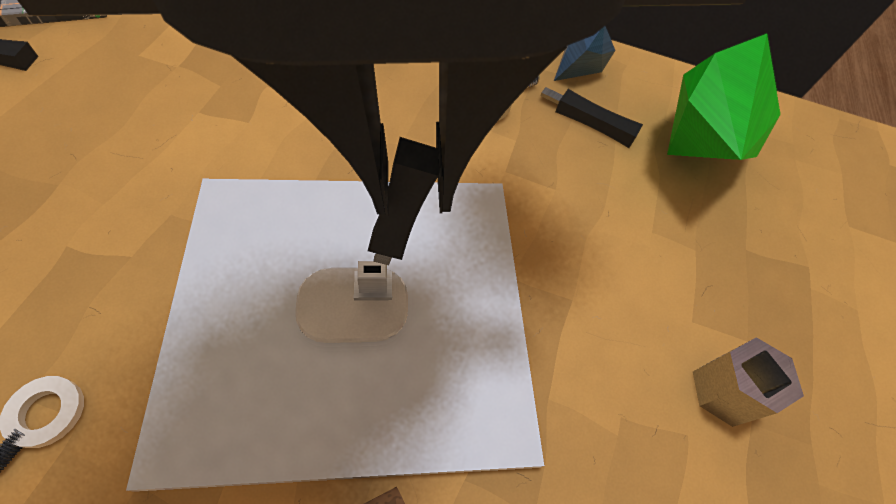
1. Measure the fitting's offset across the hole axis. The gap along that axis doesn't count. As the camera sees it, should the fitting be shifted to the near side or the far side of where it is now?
the far side
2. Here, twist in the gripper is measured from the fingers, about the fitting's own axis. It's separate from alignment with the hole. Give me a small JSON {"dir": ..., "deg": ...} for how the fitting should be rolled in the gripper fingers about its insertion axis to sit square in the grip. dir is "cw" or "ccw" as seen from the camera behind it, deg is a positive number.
{"dir": "ccw", "deg": 11}
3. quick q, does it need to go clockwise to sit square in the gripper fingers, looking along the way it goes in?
no
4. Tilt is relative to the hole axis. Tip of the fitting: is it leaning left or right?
Left.
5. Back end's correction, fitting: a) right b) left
b
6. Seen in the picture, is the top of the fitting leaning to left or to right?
right
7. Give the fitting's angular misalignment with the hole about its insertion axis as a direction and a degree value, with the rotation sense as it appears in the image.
clockwise 11 deg
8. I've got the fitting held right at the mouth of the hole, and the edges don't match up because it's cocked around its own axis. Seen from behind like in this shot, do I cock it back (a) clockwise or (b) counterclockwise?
b
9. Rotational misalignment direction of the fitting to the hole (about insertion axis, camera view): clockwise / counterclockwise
clockwise
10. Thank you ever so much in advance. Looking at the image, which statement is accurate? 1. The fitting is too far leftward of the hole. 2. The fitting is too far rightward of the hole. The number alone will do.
2
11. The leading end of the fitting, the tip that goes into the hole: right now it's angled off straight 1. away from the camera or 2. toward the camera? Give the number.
1
